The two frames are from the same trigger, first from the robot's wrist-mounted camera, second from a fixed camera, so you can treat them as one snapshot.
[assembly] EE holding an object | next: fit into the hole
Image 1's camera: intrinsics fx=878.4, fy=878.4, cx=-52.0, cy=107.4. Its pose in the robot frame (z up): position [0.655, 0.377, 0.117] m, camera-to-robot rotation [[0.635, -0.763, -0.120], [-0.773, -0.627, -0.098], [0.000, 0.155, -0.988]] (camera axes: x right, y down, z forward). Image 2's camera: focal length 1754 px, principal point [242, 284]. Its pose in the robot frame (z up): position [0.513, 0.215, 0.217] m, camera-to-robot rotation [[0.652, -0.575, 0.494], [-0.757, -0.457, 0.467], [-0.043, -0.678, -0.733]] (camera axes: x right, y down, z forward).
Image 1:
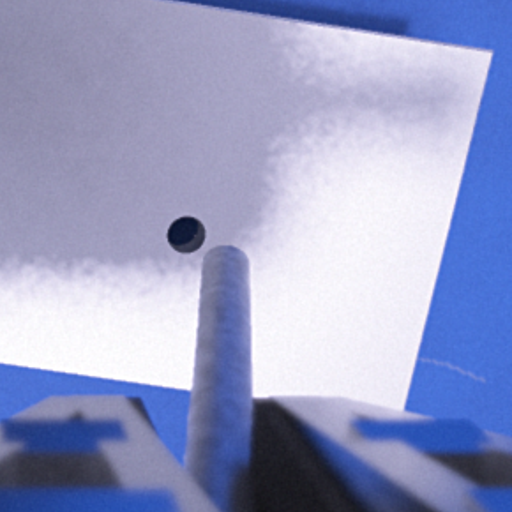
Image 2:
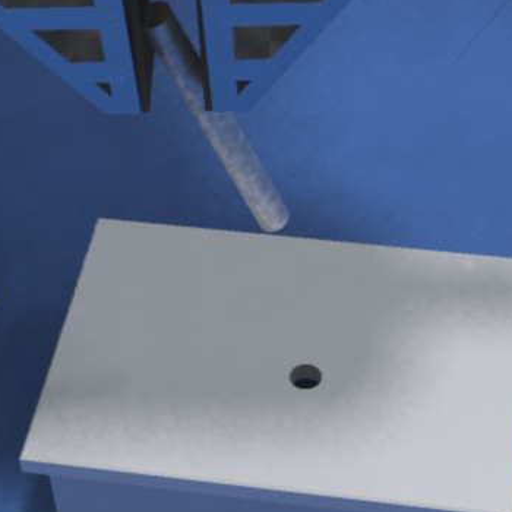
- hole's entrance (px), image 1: [186, 234]
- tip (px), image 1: [226, 266]
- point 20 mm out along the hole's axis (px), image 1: [234, 288]
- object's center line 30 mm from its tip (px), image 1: [219, 457]
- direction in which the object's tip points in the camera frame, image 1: [0.30, -0.28, 0.91]
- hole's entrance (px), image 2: [305, 376]
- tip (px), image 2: [274, 218]
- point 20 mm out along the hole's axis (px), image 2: [303, 291]
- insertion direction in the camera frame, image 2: [0.04, 0.68, 0.73]
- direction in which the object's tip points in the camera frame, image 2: [0.35, 0.54, 0.77]
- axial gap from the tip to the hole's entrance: 29.6 mm
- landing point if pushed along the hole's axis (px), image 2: [279, 348]
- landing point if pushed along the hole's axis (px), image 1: [157, 192]

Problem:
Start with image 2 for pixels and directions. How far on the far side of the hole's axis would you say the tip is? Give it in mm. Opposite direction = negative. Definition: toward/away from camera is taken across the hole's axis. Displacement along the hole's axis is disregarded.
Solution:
6.0

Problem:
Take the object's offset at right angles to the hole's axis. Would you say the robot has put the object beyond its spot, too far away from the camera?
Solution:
Yes

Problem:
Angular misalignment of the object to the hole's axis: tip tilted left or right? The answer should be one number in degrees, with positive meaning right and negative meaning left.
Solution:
18

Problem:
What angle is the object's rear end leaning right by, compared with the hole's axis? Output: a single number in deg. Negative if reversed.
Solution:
-18

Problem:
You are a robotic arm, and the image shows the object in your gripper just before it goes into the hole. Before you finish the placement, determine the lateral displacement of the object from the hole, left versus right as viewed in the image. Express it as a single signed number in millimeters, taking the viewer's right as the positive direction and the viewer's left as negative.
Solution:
-4.0 mm

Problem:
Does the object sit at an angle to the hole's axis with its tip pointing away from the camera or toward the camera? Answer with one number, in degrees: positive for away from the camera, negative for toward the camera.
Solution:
8

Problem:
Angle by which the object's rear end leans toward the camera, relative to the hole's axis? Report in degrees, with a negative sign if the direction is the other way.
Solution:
8

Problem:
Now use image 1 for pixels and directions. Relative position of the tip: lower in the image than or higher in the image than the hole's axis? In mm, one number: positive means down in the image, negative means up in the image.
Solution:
-5.9

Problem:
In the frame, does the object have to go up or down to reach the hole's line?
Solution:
It has to go down in the frame.
